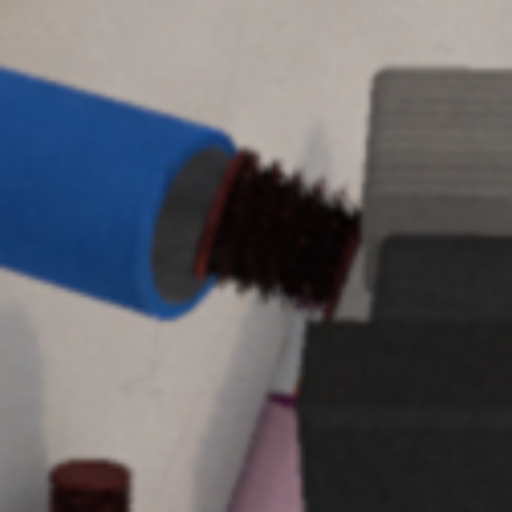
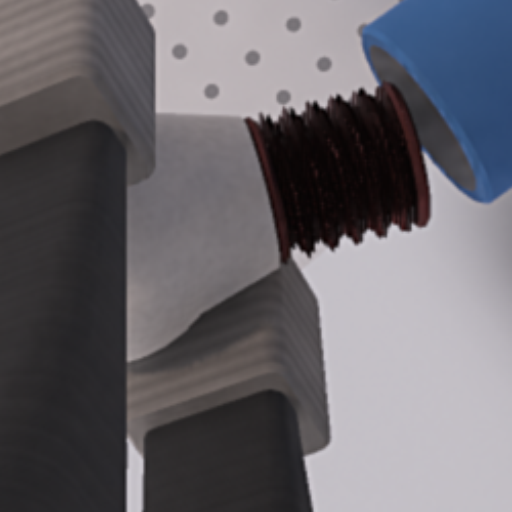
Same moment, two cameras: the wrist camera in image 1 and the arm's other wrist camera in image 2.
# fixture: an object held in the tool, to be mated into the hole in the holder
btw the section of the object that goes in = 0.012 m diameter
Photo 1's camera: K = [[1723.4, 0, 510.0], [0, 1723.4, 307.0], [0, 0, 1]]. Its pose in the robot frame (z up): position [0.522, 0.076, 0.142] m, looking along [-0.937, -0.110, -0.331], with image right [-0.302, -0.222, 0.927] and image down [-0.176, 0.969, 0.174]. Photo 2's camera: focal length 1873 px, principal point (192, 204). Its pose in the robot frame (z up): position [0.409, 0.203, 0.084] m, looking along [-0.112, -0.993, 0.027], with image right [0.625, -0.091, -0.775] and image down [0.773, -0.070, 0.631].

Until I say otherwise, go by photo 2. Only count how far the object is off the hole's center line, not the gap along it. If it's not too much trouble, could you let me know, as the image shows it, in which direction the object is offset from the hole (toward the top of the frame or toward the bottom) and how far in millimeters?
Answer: Toward the bottom of the frame, 1.6 mm
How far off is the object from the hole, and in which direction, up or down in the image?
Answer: 1.6 mm down
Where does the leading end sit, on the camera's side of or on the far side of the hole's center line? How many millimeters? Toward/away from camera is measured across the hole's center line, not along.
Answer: far side, 1.4 mm
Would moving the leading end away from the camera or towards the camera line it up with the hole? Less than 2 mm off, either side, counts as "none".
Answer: none
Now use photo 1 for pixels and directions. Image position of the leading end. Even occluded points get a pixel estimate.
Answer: (216, 212)
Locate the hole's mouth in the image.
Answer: (196, 226)
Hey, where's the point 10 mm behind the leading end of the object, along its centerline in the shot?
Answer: (332, 255)
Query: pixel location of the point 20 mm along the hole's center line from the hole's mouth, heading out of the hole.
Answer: (415, 293)
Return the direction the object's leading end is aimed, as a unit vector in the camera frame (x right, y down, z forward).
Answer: [-0.93, -0.35, -0.07]
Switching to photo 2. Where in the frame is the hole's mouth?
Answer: (422, 118)
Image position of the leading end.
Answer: (409, 153)
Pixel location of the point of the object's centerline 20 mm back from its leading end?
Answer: (157, 217)
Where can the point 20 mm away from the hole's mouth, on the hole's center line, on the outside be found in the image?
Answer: (208, 270)
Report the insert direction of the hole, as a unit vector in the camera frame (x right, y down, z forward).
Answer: [0.82, -0.58, 0.06]
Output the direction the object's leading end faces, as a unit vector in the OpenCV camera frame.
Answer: [0.97, -0.24, 0.06]
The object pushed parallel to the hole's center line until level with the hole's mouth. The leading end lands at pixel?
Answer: (431, 138)
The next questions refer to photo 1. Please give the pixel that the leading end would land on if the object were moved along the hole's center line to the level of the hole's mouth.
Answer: (194, 205)
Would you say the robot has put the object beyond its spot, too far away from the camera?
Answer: No
